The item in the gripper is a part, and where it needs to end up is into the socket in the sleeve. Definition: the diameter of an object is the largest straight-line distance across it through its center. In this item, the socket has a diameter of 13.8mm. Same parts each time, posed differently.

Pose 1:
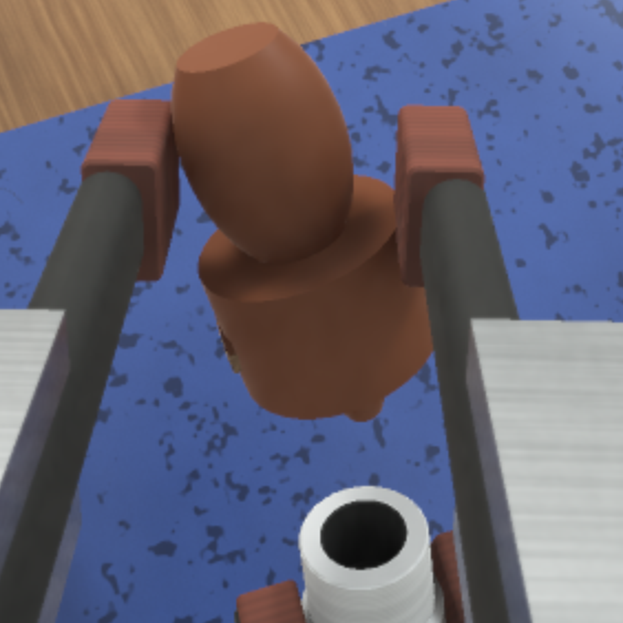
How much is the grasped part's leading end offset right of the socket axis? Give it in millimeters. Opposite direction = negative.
+2.8

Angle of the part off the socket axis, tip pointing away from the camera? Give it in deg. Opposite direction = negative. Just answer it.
-1

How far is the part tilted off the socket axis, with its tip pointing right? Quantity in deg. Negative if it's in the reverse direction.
+12

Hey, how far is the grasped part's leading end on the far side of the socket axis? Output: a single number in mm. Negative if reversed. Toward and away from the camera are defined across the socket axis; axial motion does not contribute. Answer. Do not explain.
+5.8

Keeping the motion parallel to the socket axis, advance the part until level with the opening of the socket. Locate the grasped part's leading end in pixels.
[376, 504]

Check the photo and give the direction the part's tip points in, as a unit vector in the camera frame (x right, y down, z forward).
[0.31, 0.89, 0.34]

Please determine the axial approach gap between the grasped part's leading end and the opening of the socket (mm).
20.3 mm

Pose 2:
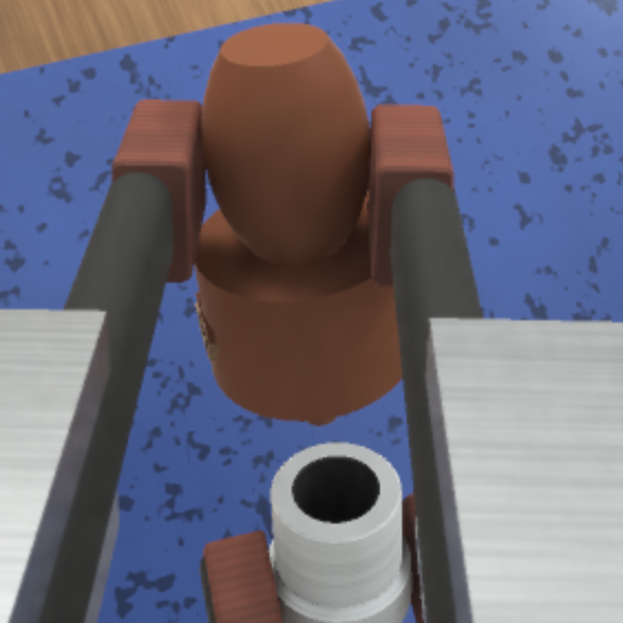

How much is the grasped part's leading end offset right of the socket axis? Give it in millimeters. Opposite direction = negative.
-2.0

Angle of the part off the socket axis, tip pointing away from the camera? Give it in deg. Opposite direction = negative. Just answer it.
+1

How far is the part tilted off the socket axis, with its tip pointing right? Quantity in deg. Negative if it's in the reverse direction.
+4

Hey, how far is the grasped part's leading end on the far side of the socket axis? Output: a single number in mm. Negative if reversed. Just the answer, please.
+5.6

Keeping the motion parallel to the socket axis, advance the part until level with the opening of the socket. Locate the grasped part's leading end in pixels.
[323, 463]

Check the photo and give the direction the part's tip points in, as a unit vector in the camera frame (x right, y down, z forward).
[0.10, 0.92, 0.39]

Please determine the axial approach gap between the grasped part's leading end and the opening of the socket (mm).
10.8 mm

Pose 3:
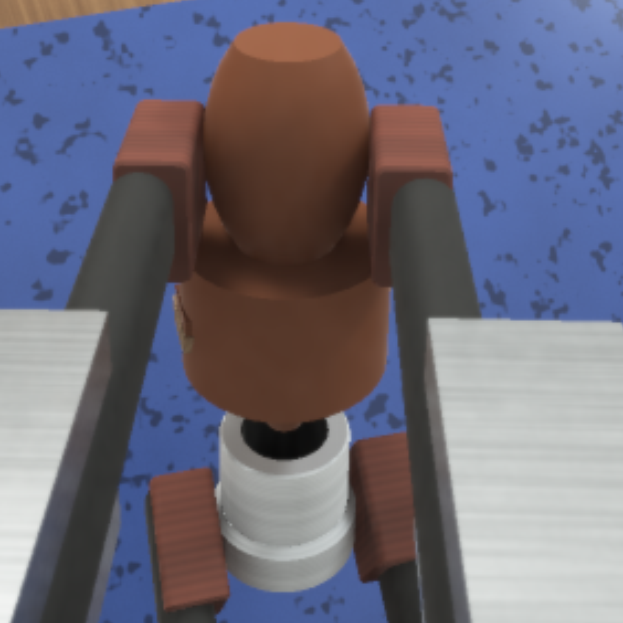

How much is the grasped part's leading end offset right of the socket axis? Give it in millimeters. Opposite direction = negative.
-0.1

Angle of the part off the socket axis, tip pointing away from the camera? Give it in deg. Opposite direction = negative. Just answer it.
0

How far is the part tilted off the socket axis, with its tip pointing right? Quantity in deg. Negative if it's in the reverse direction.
0

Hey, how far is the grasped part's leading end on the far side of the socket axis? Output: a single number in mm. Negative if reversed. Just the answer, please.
0.0

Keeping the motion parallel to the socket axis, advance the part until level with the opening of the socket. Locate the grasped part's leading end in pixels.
[284, 428]

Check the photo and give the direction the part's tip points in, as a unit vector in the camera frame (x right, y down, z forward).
[-0.02, 0.93, 0.37]

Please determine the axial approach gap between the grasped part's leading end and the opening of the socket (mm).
2.0 mm

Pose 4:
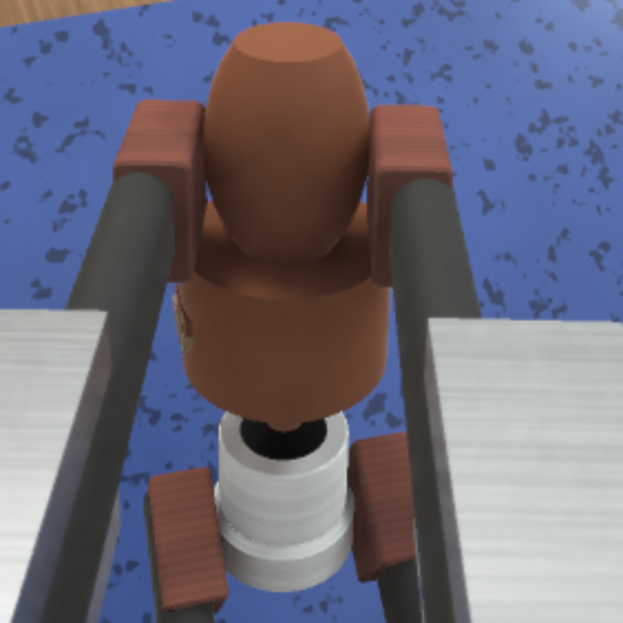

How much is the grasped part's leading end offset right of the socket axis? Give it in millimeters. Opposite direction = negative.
+0.1

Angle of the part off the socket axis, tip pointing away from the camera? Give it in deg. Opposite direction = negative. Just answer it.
0

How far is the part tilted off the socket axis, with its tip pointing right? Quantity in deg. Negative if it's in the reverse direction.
0

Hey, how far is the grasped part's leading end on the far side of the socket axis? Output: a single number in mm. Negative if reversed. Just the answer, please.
-0.1

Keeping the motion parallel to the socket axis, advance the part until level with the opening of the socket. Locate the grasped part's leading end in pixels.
[284, 428]

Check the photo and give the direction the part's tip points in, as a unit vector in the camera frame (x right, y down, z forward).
[-0.02, 0.93, 0.37]

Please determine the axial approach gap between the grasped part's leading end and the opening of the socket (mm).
2.1 mm

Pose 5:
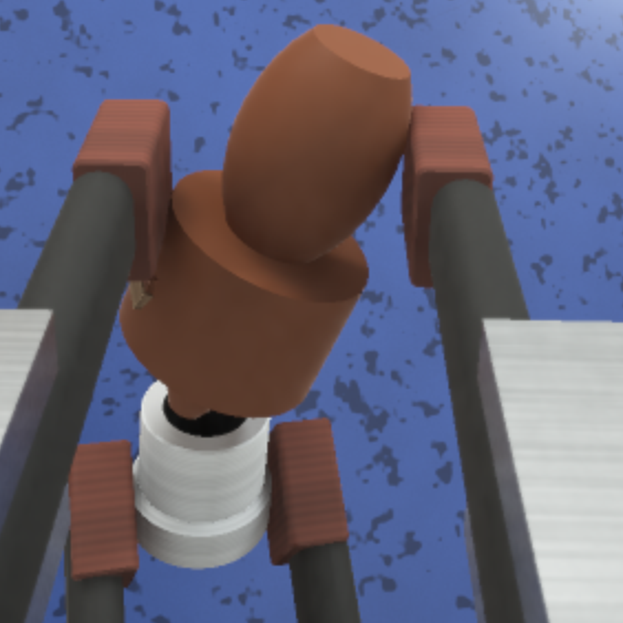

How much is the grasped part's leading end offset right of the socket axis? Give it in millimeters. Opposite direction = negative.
-3.4

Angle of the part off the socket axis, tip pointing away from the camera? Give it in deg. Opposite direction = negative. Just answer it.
-1

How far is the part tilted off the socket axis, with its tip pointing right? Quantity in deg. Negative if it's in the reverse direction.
-19

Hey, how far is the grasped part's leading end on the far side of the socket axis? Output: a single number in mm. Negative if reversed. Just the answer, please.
-4.0

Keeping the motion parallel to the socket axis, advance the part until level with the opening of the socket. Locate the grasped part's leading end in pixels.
[184, 422]

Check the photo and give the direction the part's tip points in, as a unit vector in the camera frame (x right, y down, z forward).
[-0.41, 0.86, 0.30]

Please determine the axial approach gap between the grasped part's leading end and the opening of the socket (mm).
3.5 mm

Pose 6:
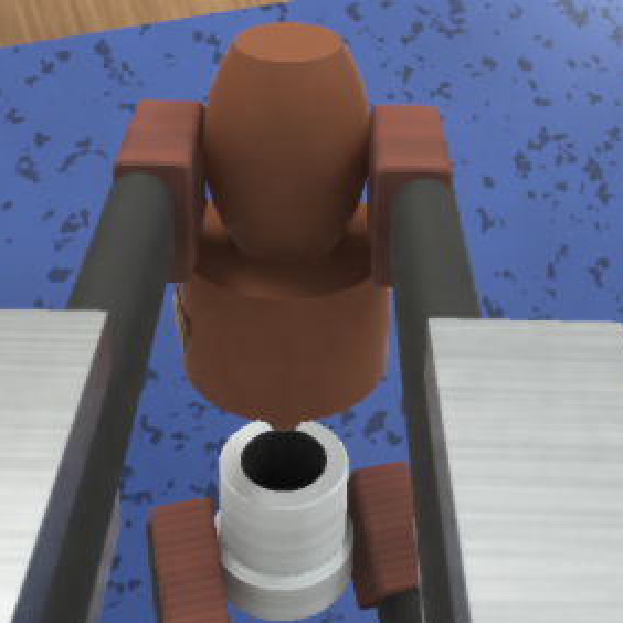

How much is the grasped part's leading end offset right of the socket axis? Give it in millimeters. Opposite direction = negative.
0.0

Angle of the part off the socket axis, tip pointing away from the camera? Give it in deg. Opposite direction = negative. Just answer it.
0

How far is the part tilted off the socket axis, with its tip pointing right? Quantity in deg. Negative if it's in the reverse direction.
0

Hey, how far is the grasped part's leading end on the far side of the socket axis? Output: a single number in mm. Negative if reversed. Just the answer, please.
0.0

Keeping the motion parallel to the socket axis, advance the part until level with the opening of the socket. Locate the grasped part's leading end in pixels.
[283, 459]

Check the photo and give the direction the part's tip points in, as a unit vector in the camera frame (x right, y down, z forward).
[-0.02, 0.93, 0.37]

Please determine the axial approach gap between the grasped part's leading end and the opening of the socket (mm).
8.4 mm

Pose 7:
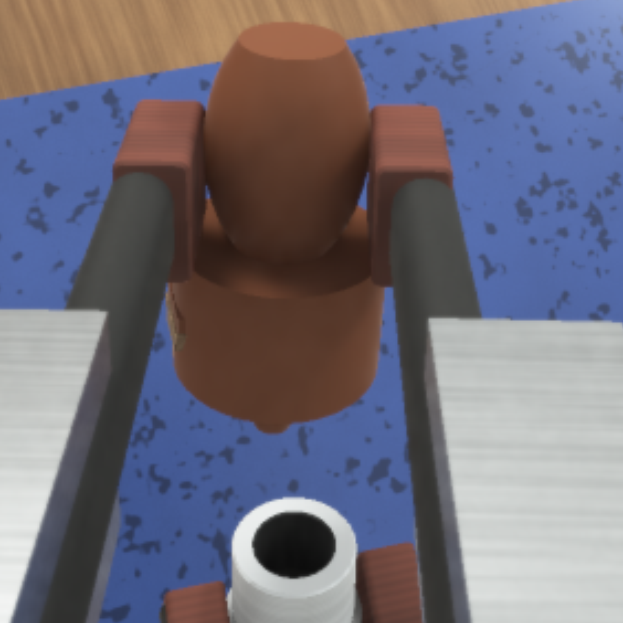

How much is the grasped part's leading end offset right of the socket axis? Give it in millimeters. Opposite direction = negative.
-3.9

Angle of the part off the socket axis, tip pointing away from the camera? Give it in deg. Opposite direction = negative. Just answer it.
-1

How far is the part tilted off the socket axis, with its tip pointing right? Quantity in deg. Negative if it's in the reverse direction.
-2

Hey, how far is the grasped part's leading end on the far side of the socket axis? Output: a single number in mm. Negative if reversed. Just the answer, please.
+0.3

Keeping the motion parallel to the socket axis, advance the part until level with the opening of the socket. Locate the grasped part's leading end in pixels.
[271, 542]

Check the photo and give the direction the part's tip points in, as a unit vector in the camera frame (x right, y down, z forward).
[-0.06, 0.94, 0.35]

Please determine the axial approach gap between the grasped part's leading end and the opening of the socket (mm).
25.9 mm

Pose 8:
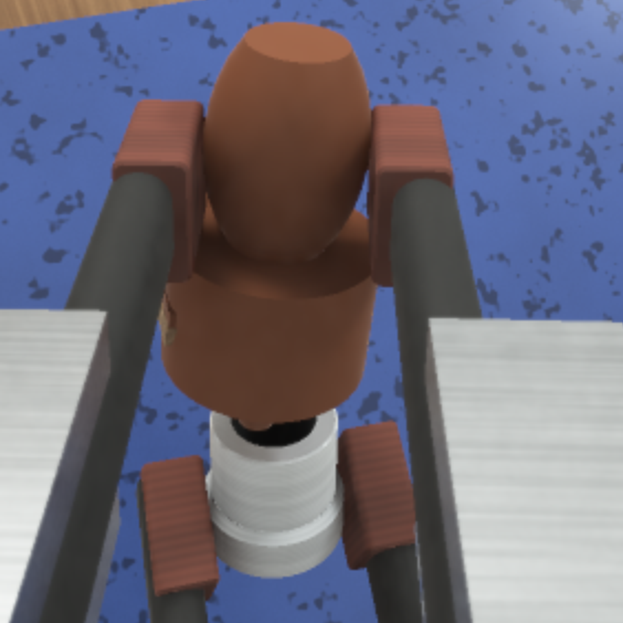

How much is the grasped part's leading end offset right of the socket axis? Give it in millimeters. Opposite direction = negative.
-2.9

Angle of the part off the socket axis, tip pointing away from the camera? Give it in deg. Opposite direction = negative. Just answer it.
0

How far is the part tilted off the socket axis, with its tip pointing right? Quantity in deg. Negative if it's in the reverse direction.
-5

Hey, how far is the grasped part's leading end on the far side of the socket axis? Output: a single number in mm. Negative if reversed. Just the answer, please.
-3.4

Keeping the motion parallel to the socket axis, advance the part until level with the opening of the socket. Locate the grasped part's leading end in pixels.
[256, 431]

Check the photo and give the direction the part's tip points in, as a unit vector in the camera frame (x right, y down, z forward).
[-0.11, 0.93, 0.36]

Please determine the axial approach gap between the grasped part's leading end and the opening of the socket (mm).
2.7 mm
